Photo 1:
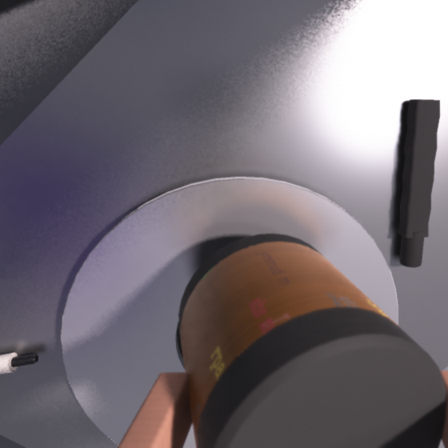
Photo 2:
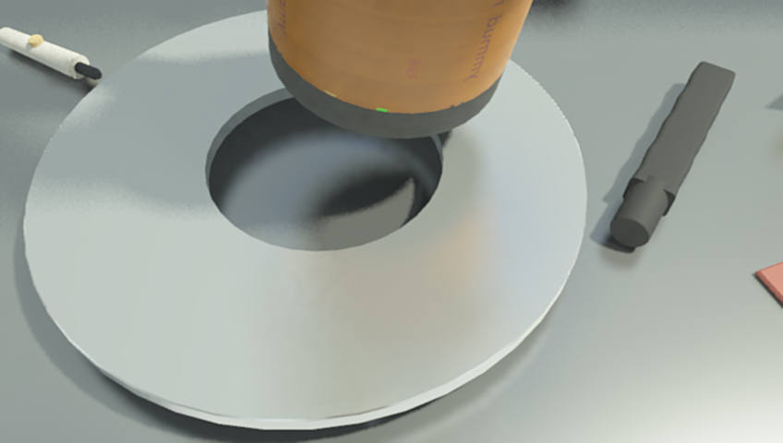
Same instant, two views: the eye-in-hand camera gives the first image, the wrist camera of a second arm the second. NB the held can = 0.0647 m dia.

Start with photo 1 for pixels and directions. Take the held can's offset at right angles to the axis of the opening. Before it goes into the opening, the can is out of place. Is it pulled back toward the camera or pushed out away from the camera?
Pulled back
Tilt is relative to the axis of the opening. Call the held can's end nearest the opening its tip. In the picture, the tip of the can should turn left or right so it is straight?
right
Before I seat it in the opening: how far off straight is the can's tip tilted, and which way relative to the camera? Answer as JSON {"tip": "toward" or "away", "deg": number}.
{"tip": "toward", "deg": 3}
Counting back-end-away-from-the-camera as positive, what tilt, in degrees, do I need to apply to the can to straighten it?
-3 degrees
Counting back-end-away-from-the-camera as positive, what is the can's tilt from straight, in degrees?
3 degrees
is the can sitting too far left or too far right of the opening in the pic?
too far right
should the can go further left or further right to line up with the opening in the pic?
further left
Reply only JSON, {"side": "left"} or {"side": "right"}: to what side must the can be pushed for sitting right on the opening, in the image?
{"side": "left"}
